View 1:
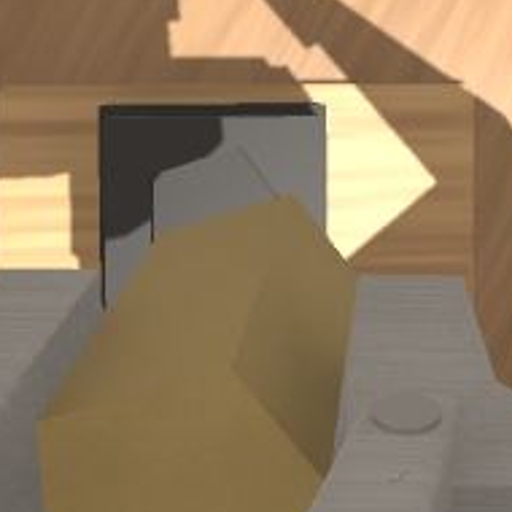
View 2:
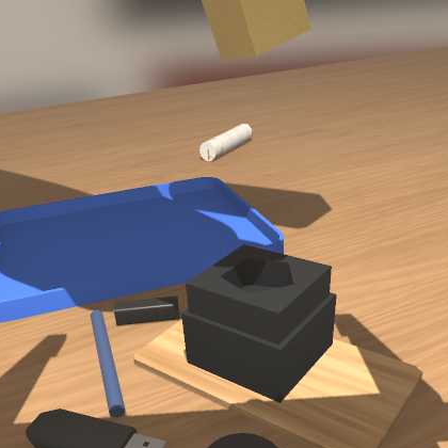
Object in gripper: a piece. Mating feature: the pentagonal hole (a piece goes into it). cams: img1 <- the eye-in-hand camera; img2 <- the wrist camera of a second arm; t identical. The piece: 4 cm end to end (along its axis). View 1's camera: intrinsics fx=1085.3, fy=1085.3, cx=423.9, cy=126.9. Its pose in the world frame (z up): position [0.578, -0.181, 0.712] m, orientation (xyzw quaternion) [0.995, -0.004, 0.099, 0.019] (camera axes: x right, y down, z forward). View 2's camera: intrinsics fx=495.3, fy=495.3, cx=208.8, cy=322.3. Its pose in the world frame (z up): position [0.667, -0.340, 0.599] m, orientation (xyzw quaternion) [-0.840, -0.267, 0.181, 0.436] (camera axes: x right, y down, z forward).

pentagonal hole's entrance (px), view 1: (216, 221)
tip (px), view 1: (258, 298)
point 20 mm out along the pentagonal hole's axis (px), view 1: (217, 235)
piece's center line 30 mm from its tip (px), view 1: (207, 442)
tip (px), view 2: (267, 41)
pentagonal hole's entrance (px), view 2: (259, 274)
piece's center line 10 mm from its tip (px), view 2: (256, 1)
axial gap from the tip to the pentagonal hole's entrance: 74.6 mm
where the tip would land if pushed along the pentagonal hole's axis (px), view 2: (268, 277)
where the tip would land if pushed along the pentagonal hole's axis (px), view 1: (239, 220)

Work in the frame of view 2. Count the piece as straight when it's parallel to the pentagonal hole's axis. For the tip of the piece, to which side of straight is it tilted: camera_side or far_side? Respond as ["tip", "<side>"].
["tip", "far_side"]

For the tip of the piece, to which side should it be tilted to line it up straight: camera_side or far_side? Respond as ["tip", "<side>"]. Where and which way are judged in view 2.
["tip", "camera_side"]

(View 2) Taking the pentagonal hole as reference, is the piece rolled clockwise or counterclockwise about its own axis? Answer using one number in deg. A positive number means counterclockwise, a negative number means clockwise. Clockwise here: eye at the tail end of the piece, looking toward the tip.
0

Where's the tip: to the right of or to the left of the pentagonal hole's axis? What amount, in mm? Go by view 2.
right, 3.5 mm

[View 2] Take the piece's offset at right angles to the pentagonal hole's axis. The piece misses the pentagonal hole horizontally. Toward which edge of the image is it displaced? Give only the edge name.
right

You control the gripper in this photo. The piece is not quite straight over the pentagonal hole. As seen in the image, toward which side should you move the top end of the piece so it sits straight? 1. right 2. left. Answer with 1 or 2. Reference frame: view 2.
1

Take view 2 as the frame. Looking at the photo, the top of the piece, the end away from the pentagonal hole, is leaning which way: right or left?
left

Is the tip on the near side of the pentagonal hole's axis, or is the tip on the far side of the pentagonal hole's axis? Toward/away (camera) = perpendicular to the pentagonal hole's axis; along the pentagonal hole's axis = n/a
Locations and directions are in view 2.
near side

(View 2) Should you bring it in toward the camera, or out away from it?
Out away from it
